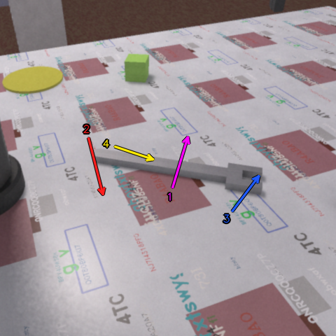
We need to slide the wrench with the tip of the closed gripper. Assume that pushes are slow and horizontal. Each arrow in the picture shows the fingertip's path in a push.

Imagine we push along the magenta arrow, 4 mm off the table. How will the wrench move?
It slides, and turns clockwise by about 30° (seen from above).
